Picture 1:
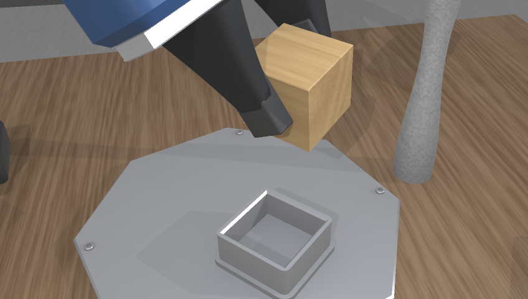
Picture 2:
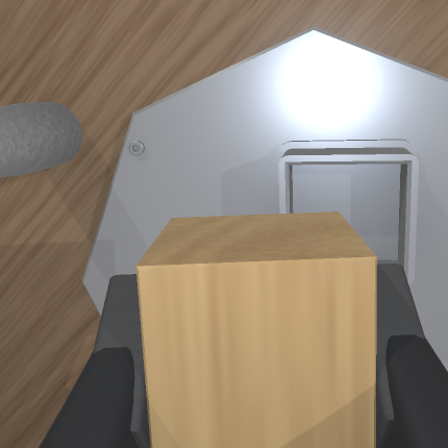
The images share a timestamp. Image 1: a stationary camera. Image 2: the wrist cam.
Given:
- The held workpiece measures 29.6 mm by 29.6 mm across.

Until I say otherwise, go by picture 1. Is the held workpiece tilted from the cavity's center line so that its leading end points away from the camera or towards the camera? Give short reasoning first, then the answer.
Leading end at (297,115)
20 mm back along its center line: (295,73)
If it were straight, that would be at (298,68)
The difference has a component of 4.0 px towards the camera
At about 1.33 px/mm, that's 4.0 / 1.33 = 3.0 mm
Its rear end leans asin(3.0 / 20) = 9° that way, so its leading end points away from the camera
=> away
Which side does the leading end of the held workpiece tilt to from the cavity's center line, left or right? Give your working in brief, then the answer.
Leading end at (297,115)
20 mm back along its center line: (295,73)
If it were straight, that would be at (298,68)
The difference has a component of 2.6 px left
At about 2.77 px/mm, that's 2.6 / 2.77 = 0.9 mm
Its rear end leans asin(0.9 / 20) = 3° that way, so its leading end points right
=> right
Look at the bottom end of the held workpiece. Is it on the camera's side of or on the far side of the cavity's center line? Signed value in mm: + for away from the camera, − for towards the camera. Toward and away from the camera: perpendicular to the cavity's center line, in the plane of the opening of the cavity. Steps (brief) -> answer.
Picture 1: leading end at (297,115), cavity at (275,225)
Picture 2: leading end at (258,293), cavity at (347,221)
Let g be the gap along the axis, d the offset away from picture 1's camera, and s the offset to the right in picture 1
s ≈ 8.9 mm
In picture 1 it looks 42.2 mm out along the axis: 0.71 g + 0.71 d - 0.02 s = 42.2
In picture 2 it looks -17.7 mm across the axis (right is positive): -0.89 d - 0.45 s = -17.7
Solving: g = 44.3 mm, d = 15.4 mm
=> +15.4
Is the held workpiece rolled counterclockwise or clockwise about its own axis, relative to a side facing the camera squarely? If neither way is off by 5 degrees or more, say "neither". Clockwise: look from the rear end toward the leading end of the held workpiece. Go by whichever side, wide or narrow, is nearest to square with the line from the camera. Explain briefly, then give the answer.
Across its leading end, its midline runs from (266,102) to (330,128)
Square to the camera, that would run from (259,116) to (336,113)
So it's rolled about 35° clockwise
=> clockwise
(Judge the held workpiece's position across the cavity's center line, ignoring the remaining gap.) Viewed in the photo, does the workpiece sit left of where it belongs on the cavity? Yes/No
No
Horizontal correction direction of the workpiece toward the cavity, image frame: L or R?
L
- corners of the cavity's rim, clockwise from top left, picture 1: (223,232), (267,192), (325,219), (284,265)
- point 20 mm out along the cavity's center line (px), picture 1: (274,189)
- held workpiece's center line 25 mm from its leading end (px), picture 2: (260,360)
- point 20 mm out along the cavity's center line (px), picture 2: (350,245)
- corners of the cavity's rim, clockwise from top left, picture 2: (288,165), (408,164), (404,277), (290,275)
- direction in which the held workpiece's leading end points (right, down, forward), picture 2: [-0.03, -0.17, 0.98]
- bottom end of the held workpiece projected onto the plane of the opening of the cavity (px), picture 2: (280,226)
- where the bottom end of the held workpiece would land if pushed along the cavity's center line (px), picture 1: (296,200)
